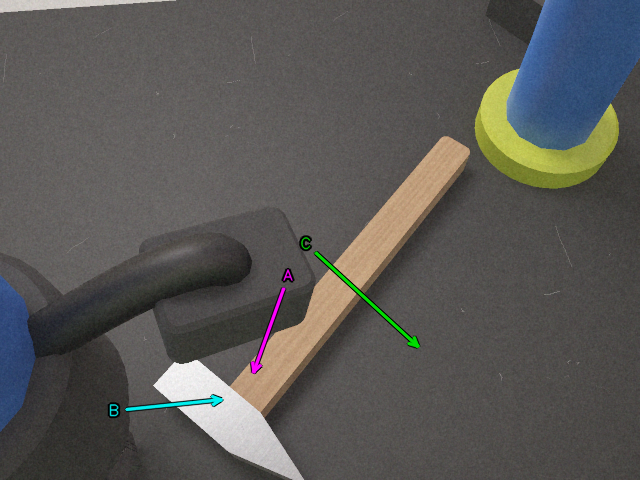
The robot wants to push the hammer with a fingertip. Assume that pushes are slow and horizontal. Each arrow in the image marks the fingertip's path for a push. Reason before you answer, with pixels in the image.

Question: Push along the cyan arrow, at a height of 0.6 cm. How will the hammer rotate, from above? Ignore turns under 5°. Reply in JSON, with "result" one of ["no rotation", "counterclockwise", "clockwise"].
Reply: Center of mass: (245, 394)
Path: (126, 409) to (220, 399)
The line of the push goes through the center of mass.
The fingertip meets that side 46° from head-on, so it slides along it, and the force ends up left of the center of mass.
That turns it clockwise.
Answer: {"result": "clockwise"}
